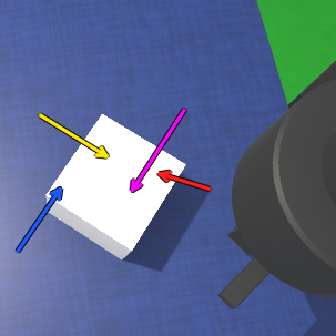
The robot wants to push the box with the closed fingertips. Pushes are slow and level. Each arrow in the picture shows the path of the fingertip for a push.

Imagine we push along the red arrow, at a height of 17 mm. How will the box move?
It slides, and turns counterclockwise by about 20° (seen from above).
